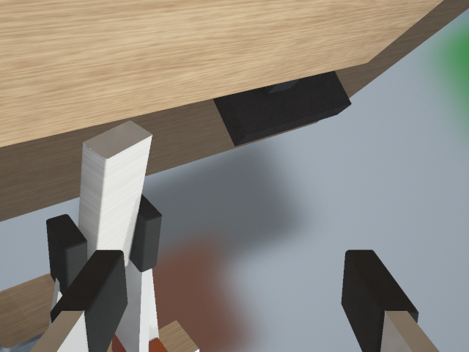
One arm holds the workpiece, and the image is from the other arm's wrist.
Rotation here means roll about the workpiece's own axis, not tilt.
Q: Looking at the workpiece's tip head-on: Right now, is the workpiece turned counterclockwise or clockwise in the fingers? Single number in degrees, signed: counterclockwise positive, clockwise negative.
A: 19
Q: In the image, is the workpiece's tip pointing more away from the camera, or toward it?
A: Toward
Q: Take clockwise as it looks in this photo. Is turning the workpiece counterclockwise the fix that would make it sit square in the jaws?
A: No
